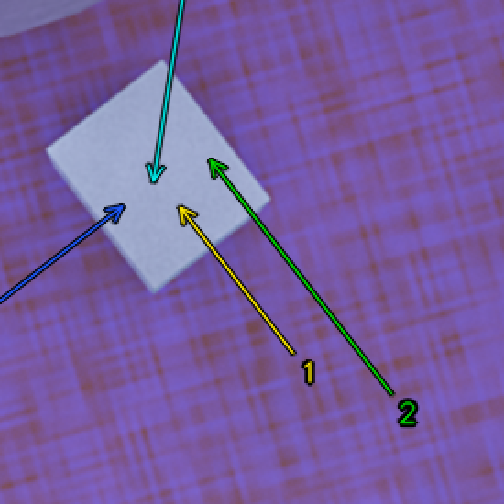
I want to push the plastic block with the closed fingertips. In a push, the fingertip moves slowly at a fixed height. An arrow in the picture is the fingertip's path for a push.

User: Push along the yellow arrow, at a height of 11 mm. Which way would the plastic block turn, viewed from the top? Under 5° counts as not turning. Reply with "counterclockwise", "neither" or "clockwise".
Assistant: neither
